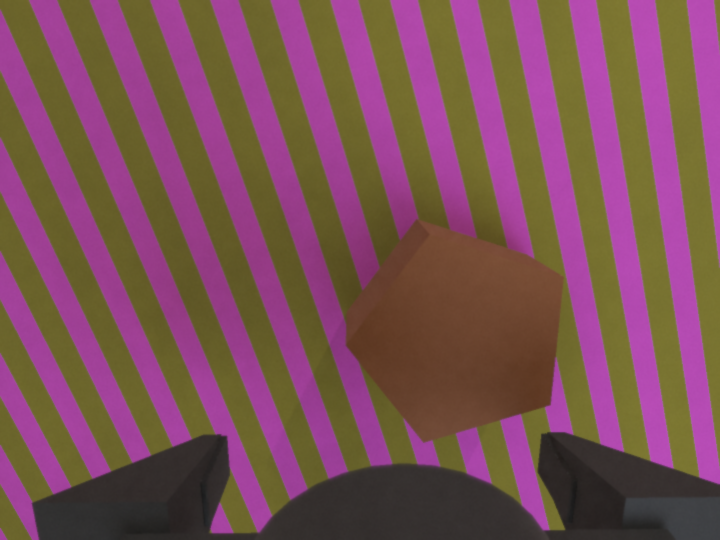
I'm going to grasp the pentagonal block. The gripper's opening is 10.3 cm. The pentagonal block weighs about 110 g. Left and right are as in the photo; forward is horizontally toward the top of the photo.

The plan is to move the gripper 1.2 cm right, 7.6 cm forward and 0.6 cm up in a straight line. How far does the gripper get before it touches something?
All the way
